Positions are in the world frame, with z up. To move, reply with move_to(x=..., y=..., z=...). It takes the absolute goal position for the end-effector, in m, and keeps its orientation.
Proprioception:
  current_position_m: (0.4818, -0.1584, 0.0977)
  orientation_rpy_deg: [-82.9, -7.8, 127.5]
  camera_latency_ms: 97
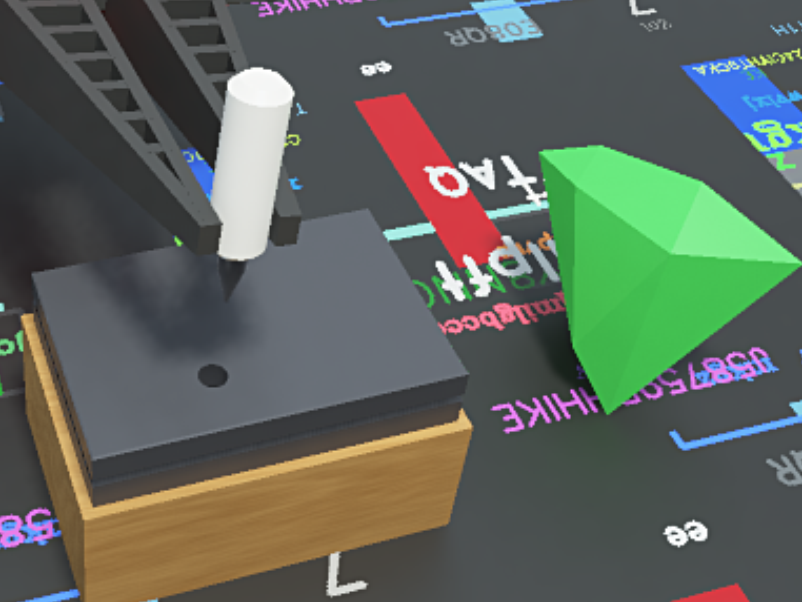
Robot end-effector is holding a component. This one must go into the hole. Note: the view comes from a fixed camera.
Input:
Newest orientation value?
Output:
[-82.9, -7.8, 127.5]
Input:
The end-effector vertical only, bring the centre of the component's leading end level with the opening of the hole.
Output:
move_to(x=0.4818, y=-0.1584, z=0.0718)
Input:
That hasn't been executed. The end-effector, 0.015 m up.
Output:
move_to(x=0.4818, y=-0.1584, z=0.1127)
